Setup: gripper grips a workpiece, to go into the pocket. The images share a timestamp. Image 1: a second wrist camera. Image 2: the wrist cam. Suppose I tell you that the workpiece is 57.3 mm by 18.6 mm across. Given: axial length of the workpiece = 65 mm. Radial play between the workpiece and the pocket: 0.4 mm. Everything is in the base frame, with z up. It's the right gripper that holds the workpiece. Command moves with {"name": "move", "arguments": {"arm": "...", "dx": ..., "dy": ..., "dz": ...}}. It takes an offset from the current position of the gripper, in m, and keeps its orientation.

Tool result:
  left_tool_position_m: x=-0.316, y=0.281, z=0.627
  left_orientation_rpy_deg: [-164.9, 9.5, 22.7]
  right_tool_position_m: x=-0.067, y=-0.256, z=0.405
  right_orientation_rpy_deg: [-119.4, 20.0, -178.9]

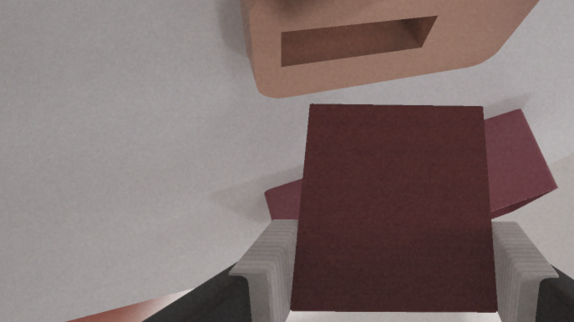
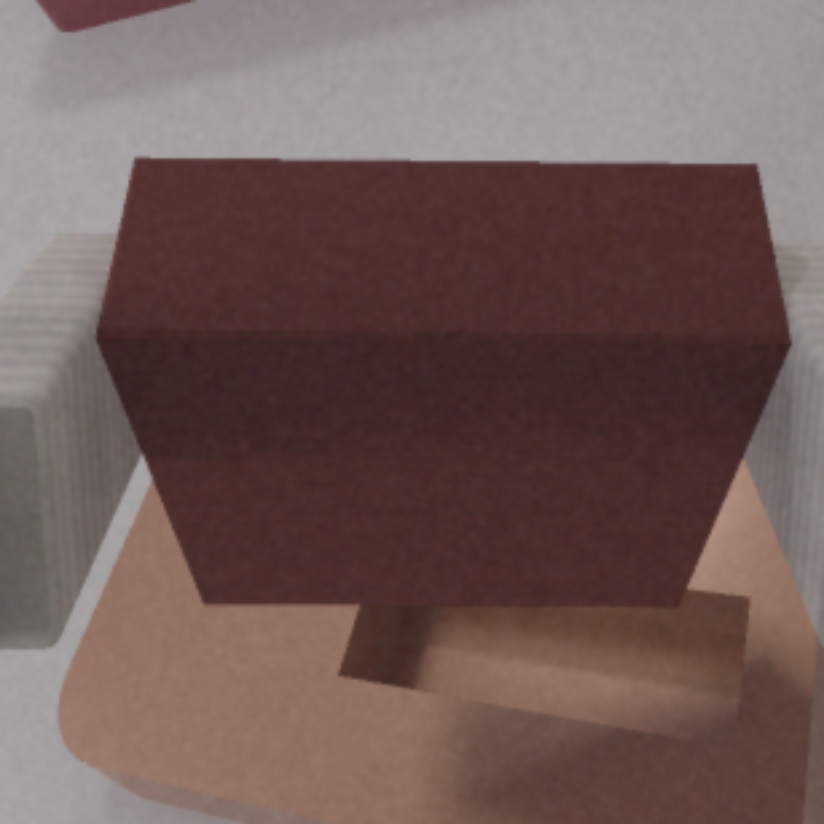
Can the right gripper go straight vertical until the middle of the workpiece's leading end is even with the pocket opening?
{"name": "move", "arguments": {"arm": "right", "dx": 0.000, "dy": 0.000, "dz": -0.033}}
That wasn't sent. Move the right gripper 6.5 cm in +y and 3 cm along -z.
{"name": "move", "arguments": {"arm": "right", "dx": 0.000, "dy": 0.065, "dz": -0.030}}
